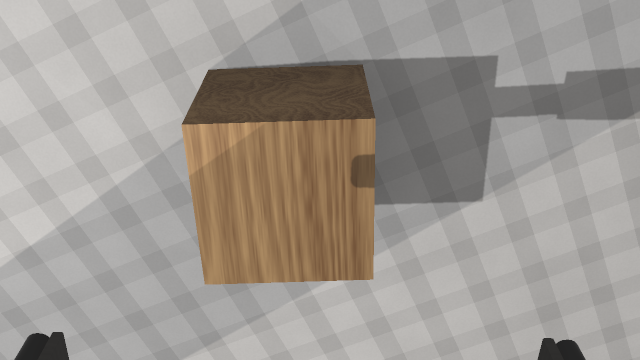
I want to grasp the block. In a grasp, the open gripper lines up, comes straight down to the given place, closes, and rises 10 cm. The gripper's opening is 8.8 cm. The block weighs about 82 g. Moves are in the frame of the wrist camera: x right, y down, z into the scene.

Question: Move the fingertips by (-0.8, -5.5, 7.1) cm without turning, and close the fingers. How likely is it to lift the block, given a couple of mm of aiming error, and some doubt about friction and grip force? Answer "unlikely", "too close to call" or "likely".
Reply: likely

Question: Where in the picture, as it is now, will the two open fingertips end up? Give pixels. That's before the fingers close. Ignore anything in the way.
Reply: (139, 102) and (429, 107)

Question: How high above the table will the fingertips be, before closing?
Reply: 2.6 cm

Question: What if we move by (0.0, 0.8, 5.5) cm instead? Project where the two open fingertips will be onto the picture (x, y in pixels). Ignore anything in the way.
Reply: (150, 323) and (466, 327)

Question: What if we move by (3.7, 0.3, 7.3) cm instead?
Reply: (288, 293) and (574, 297)
